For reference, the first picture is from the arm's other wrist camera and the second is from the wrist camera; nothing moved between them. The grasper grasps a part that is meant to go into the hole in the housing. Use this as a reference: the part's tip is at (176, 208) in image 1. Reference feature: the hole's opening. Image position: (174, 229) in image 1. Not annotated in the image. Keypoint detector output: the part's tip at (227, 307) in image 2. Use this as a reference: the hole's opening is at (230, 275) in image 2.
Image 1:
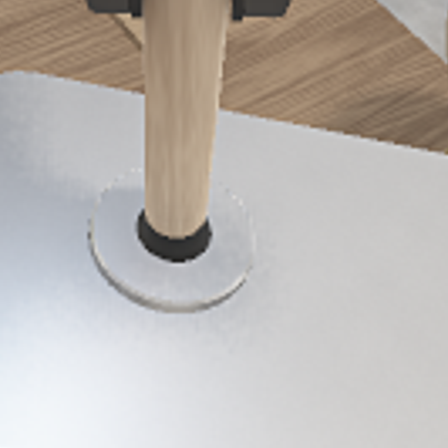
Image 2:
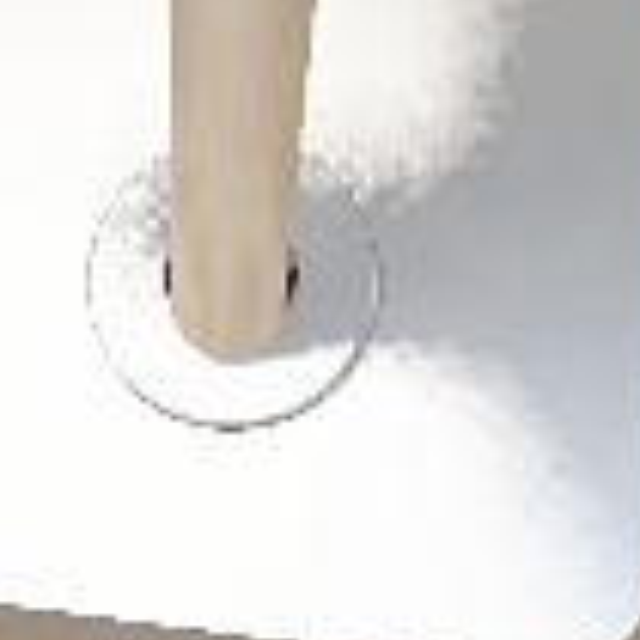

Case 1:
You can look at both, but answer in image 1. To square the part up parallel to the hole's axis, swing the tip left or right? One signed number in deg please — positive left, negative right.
5

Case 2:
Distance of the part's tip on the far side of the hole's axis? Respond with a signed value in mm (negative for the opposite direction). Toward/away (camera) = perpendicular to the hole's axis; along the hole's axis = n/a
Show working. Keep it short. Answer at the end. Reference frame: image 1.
Image 1: tip at (176, 208), hole at (174, 229)
Image 2: tip at (227, 307), hole at (230, 275)
Let g be the gap along the axis, d the offset away from image 1's camera, and s the offset to the right in image 1
s ≈ -0.4 mm
In image 1 it looks 2.6 mm out along the axis: 0.6 g + 0.8 d = 2.6
In image 2 it looks -1.8 mm out along the axis: 0.25 g - 0.75 d + 0.61 s = -1.8
Solving: g = 1.1 mm, d = 2.4 mm
Answer: 2.4

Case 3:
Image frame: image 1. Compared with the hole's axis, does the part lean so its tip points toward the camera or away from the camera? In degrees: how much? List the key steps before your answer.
Tip at (176, 208)
30 mm back along its center line: (182, 85)
If it were straight, that would be at (220, 39)
The difference has a component of 47.8 px toward the camera
At about 6.74 px/mm, that's 47.8 / 6.74 = 7.1 mm
Its back end leans asin(7.1 / 30) = 14° that way, so its tip points away from the camera
Answer: Away, 14°
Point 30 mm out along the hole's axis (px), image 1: (218, 63)
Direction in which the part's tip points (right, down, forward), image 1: [-0.02, 0.58, 0.82]
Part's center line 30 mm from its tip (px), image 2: (238, 84)
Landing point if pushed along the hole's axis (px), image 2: (229, 310)
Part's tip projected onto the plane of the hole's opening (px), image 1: (174, 213)

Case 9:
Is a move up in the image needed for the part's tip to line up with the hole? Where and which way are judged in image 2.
Yes
